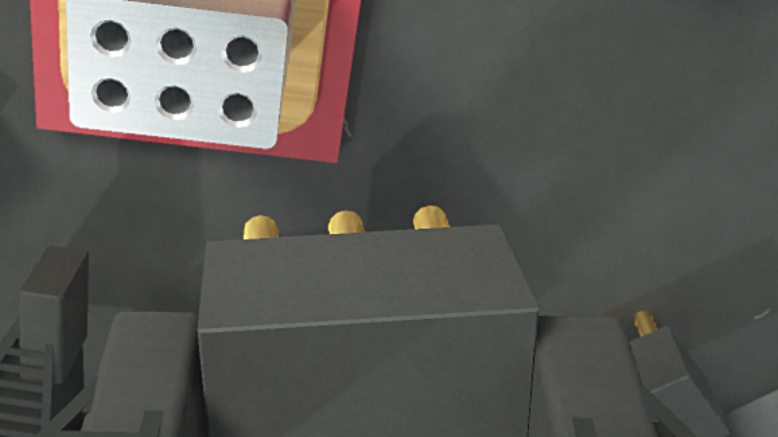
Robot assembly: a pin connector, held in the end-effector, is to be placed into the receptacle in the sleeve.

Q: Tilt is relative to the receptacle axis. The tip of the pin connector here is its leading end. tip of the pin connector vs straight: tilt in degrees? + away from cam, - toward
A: +7°

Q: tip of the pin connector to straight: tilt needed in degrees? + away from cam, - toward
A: -7°

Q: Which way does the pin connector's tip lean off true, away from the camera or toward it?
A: Away

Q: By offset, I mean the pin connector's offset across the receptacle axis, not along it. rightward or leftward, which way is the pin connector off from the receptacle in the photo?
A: rightward

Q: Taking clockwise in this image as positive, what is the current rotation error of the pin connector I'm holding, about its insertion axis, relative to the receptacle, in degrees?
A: -8°

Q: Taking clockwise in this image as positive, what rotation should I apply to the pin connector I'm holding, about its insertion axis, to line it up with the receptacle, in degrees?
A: +8°

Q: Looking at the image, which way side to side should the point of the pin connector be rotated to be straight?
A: Right

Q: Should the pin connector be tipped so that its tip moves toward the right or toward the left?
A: Its tip should move toward the right.
